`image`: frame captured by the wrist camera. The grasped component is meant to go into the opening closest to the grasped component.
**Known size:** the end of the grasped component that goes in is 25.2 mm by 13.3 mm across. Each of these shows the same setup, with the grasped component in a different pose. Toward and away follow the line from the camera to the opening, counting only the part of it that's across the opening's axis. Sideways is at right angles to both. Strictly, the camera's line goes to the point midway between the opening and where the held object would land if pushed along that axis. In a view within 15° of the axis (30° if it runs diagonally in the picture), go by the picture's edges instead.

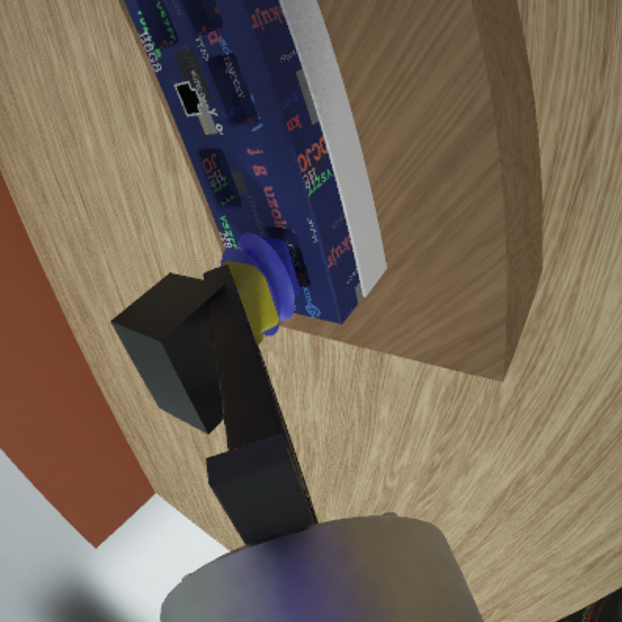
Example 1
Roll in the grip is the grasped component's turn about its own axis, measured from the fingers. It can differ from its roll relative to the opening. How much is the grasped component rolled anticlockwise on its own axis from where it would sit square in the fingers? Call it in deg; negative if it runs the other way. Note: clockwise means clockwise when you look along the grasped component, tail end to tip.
0

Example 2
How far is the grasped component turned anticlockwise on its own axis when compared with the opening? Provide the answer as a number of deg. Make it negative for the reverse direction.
0

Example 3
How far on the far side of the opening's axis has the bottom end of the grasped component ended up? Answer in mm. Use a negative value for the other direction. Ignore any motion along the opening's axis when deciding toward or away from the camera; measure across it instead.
0

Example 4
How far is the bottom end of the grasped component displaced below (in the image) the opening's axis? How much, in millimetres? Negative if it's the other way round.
0

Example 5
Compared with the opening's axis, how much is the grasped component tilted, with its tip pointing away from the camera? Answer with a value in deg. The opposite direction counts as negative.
0

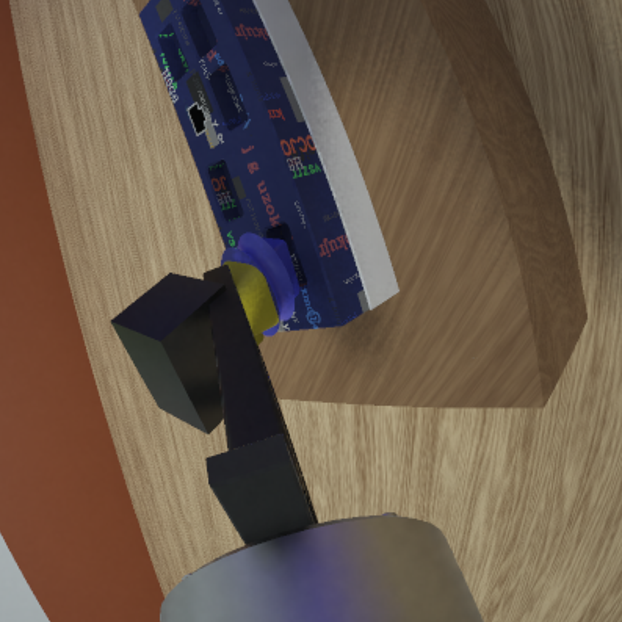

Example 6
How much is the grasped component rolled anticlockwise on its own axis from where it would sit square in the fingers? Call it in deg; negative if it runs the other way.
0

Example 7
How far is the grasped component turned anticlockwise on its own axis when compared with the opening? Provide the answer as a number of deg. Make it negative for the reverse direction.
-19

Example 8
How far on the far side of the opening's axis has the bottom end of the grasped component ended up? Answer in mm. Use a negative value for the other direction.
-1

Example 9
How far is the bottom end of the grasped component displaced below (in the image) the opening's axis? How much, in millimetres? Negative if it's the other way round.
+2

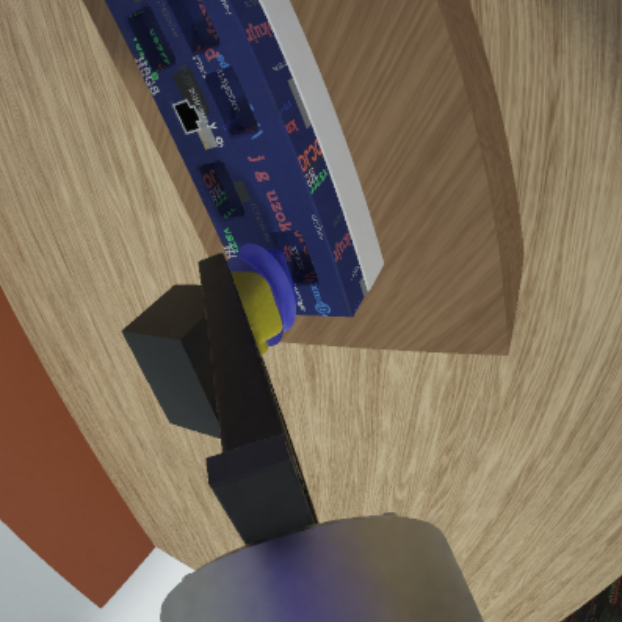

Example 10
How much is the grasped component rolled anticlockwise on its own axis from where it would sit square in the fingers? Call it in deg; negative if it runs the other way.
+3

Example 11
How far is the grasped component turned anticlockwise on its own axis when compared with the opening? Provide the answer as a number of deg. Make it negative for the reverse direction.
-2

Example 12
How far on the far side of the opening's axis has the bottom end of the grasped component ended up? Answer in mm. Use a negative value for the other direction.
+2

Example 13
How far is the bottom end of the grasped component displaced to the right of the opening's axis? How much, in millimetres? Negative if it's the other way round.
-1

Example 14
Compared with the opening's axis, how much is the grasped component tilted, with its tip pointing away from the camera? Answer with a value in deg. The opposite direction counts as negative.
+2

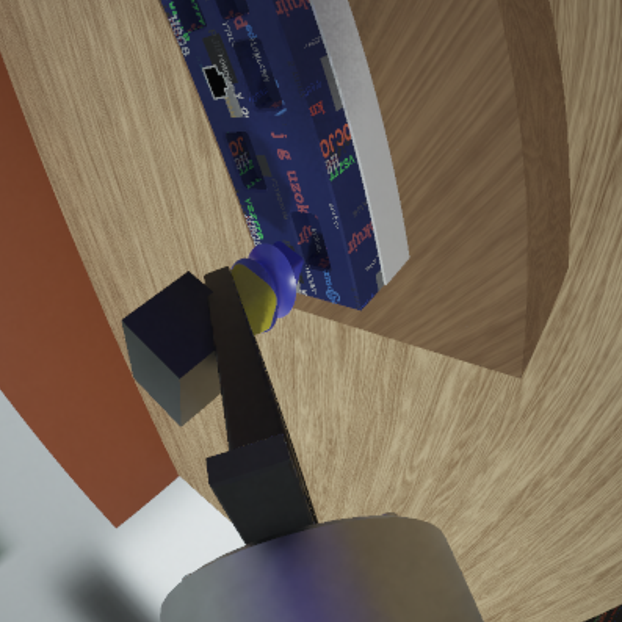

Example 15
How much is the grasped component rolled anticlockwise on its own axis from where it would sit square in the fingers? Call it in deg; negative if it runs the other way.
-31

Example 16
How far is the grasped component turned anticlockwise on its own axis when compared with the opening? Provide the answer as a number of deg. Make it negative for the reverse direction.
-31

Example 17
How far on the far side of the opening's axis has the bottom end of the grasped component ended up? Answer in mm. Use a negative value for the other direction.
+3

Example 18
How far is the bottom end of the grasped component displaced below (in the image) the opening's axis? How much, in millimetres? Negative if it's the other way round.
+2

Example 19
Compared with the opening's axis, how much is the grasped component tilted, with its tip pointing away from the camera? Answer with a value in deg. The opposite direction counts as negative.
0
